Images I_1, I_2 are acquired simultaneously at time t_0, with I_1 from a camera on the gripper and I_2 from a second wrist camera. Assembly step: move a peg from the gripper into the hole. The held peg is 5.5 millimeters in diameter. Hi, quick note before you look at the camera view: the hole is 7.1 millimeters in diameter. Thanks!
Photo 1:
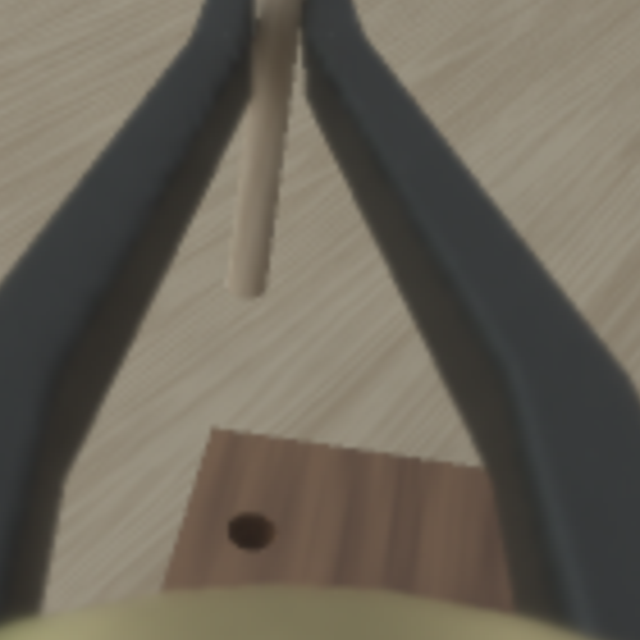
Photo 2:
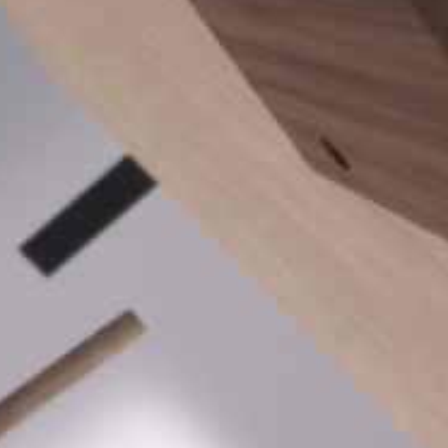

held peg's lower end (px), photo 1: (246, 288)
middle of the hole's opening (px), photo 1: (251, 530)
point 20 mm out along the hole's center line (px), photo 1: (254, 427)
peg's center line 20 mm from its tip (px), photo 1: (261, 168)
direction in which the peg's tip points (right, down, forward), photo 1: [-0.11, 0.88, 0.47]
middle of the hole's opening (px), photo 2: (334, 154)
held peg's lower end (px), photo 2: (138, 320)
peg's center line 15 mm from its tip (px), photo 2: (70, 369)
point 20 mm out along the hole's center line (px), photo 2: (238, 232)
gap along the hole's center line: 42.6 mm
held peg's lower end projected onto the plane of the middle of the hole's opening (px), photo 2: (334, 159)
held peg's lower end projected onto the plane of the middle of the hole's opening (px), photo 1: (242, 518)
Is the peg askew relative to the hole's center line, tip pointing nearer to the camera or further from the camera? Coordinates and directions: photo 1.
further
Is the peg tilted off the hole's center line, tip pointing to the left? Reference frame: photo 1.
yes
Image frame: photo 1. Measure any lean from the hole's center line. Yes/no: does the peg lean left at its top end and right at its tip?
no
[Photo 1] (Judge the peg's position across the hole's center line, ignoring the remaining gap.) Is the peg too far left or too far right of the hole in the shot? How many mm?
Left, 1.5 mm
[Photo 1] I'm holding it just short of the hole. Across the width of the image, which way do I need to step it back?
To the right.
